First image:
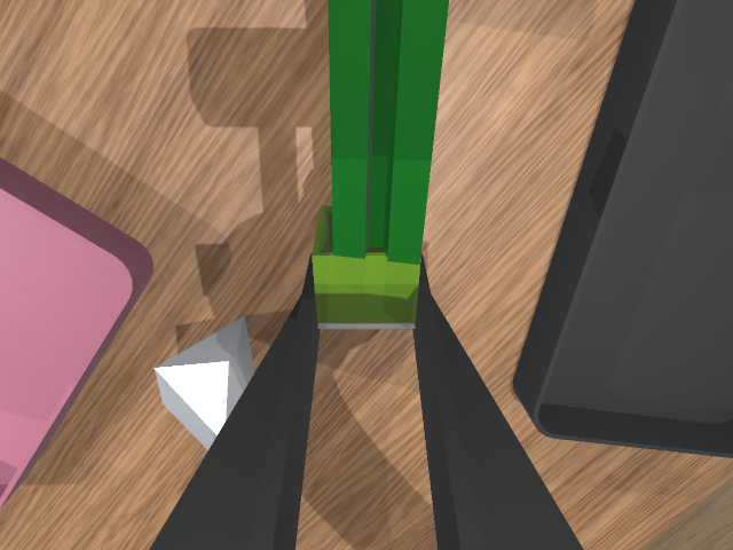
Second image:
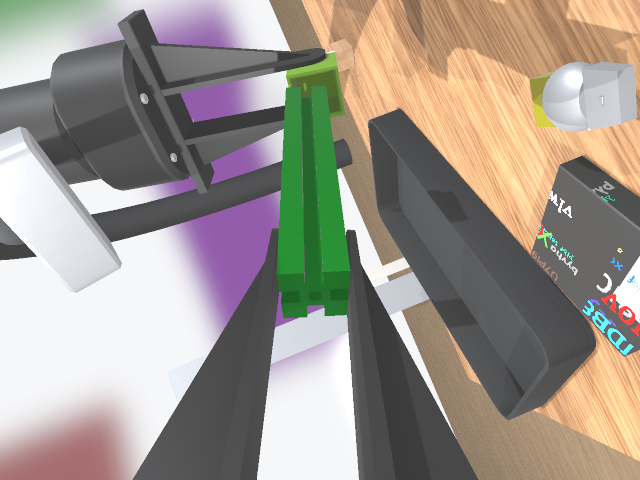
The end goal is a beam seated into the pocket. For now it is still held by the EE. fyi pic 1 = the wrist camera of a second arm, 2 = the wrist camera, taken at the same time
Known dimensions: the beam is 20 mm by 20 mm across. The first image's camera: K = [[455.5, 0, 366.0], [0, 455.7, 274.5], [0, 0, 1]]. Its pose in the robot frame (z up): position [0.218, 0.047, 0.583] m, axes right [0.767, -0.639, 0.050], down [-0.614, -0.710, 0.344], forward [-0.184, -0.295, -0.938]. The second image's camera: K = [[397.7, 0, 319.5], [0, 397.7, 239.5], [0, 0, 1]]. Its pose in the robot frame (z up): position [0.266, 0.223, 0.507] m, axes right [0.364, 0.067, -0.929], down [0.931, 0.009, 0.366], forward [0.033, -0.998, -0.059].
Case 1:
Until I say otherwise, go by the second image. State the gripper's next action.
Twist the beam 9.2° anticlockwise, as seen from its rear end. Shift the beam 5.1 mm to the right and 4.8 mm toward the viewer. Then guide it straight in.
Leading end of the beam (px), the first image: (381, 238)
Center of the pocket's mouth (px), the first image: (366, 228)
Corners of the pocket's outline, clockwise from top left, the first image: (328, 209), (404, 209), (410, 250), (322, 250)
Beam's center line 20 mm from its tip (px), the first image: (385, 159)
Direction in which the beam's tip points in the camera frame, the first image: [-0.02, 0.82, 0.57]
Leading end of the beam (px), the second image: (306, 105)
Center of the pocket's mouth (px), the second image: (316, 96)
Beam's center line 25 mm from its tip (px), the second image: (307, 129)
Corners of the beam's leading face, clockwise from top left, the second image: (285, 87), (325, 85), (326, 123), (289, 124)
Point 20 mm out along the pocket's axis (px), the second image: (317, 113)
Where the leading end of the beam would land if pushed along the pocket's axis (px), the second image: (306, 105)
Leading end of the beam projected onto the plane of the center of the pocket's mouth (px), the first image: (381, 240)
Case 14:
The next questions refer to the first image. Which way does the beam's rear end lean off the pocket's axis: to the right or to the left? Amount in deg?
1.4° right
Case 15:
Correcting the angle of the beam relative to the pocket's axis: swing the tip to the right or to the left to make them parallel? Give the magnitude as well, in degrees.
1.4° right
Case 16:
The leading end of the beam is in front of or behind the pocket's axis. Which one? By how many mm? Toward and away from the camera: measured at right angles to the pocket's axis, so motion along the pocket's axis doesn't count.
5.8 mm in front
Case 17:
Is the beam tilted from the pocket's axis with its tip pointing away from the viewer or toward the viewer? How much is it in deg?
0.8° toward
